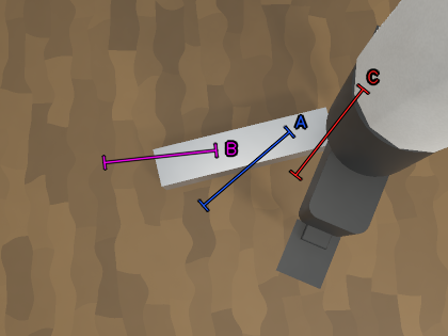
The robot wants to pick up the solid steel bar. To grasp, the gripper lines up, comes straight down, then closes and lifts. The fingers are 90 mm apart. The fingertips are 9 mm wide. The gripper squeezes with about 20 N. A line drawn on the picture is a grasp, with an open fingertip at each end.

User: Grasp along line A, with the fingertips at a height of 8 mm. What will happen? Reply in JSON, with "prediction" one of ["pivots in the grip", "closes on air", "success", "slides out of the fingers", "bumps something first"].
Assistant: {"prediction": "bumps something first"}
